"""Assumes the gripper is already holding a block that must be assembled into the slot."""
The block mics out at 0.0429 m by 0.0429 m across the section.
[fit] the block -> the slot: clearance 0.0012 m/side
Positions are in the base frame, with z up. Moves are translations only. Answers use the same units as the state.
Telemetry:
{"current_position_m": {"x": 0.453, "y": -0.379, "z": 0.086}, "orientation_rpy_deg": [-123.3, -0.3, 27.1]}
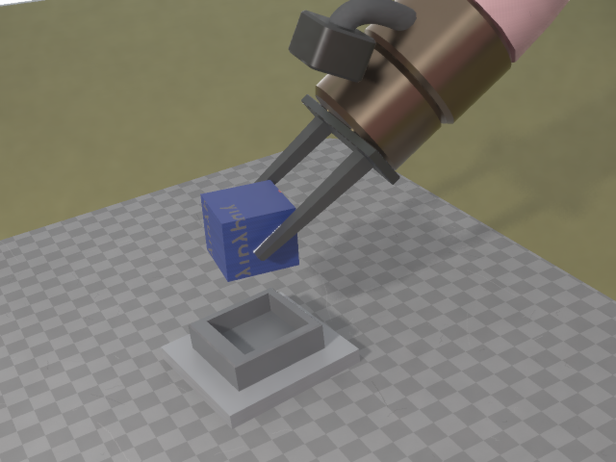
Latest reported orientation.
[-123.3, -0.3, 27.1]
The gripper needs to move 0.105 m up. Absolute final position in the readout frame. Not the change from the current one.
{"x": 0.453, "y": -0.379, "z": 0.191}
